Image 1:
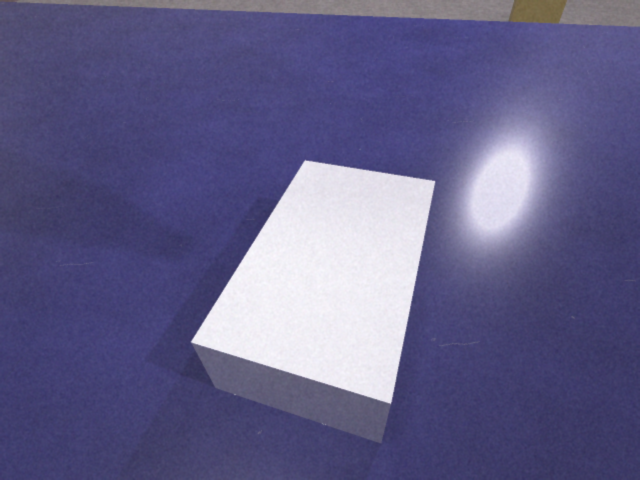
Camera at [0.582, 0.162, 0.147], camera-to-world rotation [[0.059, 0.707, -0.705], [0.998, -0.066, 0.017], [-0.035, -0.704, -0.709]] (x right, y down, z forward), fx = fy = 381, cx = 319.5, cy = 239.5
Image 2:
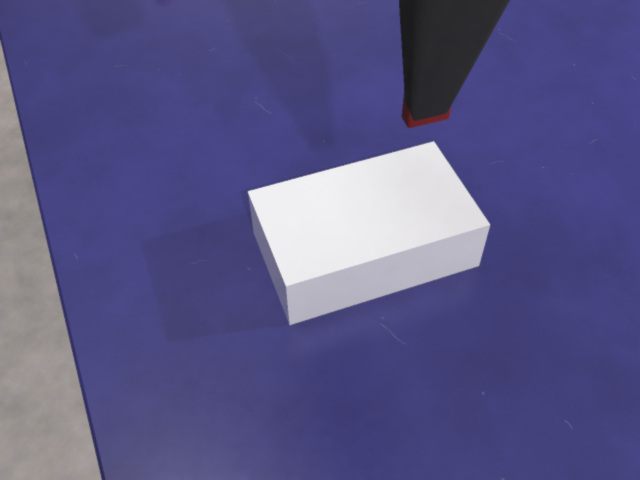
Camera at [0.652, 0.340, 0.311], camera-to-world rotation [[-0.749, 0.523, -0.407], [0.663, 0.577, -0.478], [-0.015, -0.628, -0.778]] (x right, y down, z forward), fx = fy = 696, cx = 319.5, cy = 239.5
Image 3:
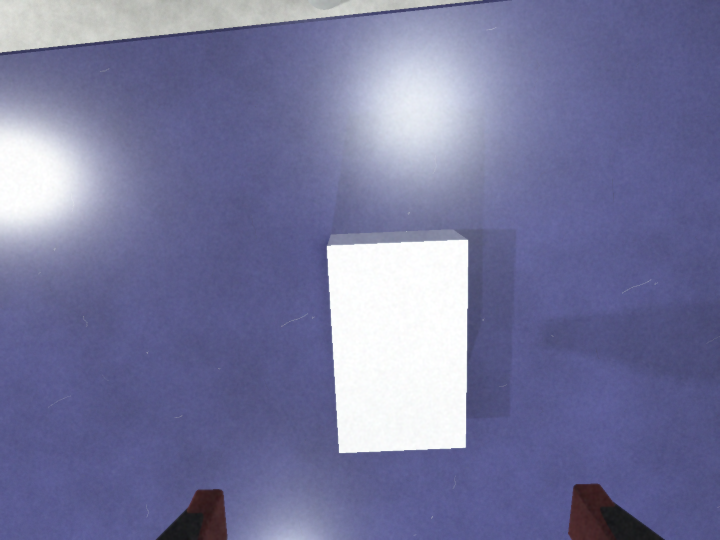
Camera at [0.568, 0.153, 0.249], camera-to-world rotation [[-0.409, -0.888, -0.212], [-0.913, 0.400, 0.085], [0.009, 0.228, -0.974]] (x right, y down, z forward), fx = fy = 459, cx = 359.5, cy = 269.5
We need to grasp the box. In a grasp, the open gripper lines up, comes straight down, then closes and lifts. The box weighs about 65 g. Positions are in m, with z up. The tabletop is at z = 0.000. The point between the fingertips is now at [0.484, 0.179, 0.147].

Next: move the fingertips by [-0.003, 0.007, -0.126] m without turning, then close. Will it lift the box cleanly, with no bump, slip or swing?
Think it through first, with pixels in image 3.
Open fingertips: [282, 346] and [450, 343]
Their height above the table: 0.021 m
Way in: a finger hits the box at [458, 340].
Answer: No

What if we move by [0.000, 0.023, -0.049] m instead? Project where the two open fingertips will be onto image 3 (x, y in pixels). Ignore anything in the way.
[206, 437] and [449, 433]

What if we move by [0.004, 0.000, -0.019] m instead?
[237, 457] and [537, 453]
